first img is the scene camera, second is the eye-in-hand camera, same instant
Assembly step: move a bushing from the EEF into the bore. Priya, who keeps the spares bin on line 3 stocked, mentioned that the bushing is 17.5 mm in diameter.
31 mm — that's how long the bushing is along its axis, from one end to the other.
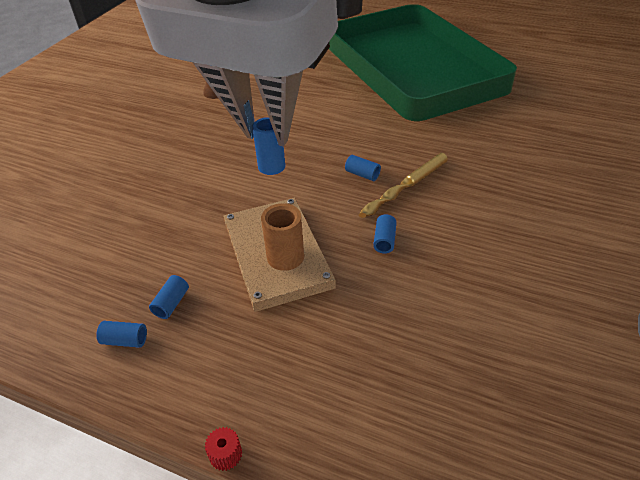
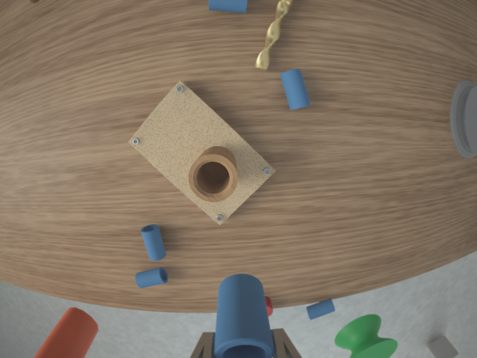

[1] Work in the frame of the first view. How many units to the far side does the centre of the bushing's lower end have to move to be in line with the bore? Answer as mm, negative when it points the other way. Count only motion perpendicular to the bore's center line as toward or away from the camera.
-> 30.8
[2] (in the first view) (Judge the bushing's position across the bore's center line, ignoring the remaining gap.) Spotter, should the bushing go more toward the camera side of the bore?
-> No
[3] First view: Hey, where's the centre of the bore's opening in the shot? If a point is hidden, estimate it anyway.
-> x=281, y=216
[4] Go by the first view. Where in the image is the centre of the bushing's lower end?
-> x=271, y=166
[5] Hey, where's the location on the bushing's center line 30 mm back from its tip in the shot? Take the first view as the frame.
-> x=266, y=126
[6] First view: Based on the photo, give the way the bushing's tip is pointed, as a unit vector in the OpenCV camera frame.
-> [0.03, 0.71, 0.71]
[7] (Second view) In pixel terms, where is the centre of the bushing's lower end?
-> x=240, y=290
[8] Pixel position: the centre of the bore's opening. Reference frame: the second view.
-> x=212, y=178
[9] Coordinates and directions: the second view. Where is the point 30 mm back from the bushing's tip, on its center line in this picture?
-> x=244, y=353
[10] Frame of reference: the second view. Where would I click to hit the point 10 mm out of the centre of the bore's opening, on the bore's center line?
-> x=211, y=183
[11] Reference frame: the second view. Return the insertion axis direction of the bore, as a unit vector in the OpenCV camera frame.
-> [-0.02, -0.25, 0.97]
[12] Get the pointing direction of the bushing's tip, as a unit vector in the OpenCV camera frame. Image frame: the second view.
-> [-0.02, -0.25, 0.97]
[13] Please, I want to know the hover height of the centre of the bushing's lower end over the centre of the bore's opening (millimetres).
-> 71.3 mm
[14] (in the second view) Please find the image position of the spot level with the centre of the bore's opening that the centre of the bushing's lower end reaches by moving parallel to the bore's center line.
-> x=237, y=218
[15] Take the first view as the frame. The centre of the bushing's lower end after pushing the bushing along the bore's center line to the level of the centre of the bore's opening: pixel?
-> x=281, y=245
